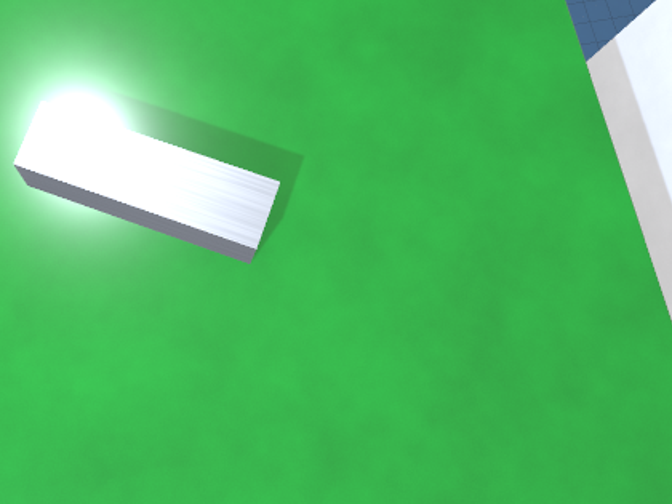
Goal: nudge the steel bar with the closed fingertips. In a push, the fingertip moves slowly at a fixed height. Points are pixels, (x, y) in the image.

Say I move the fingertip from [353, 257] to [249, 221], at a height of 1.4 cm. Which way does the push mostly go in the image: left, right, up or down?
left

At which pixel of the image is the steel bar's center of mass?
[147, 183]

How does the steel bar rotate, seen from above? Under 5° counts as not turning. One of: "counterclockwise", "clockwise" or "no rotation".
no rotation
